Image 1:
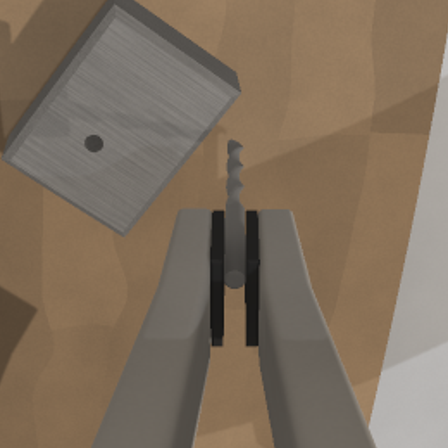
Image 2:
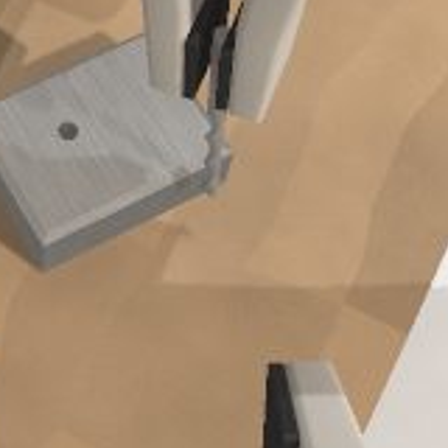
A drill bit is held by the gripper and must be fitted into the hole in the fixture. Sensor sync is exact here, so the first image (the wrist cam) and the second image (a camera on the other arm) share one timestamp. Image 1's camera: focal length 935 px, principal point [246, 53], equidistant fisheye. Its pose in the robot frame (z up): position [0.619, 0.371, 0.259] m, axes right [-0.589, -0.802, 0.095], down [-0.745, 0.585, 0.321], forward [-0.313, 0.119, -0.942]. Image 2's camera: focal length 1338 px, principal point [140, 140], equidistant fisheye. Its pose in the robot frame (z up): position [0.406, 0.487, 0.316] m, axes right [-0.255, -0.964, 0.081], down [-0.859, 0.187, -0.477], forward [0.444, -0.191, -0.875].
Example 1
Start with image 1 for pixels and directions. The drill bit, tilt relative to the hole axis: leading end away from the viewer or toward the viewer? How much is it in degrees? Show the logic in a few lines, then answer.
If it were straight, the drill bit would be seen about 25° from end-on
It's seen about 25° from end-on
Its rear end leans 25 - 25 = 0°
=> 0°

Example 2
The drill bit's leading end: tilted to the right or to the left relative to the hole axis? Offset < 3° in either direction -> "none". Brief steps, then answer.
Leading end at [235, 144]
50 mm back along its center line: [234, 245]
If it were straight, that would be at [255, 243]
The difference has a component of 20.8 px to the left
At about 4.82 px/mm, that's 20.8 / 4.82 = 4.3 mm
Its rear end leans asin(4.3 / 50) = 5° that way, so its leading end points to the right
=> right

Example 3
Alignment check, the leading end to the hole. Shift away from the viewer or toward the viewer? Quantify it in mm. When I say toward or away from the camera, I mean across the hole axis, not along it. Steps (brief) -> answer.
Image 1: leading end at [235, 144], hole at [93, 143]
Image 2: leading end at [209, 191], hole at [68, 131]
Let g be the gap along the axis, d the offset away from image 1's camera, and s the offset to the right in image 1
s ≈ 36.0 mm
In image 1 it looks -4.6 mm out along the axis: 0.41 g + 0.89 d - 0.17 s = -4.6
In image 2 it looks -11.5 mm out along the axis: 0.48 g - 0.82 d - 0.29 s = -11.5
Solving: g = 0.4 mm, d = 1.5 mm
=> toward, 1.5 mm
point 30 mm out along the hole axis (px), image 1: [86, 198]
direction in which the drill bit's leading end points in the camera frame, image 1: [-0.01, -0.33, 0.95]
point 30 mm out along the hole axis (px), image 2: [73, 63]
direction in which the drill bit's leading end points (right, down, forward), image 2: [0.00, 0.50, 0.86]
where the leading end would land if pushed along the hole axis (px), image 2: [209, 191]
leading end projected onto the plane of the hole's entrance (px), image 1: [235, 144]

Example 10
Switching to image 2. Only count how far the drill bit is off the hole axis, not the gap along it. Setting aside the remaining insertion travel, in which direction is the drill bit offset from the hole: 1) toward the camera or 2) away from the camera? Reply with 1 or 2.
1

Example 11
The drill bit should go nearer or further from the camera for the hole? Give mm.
Further, 9.4 mm.
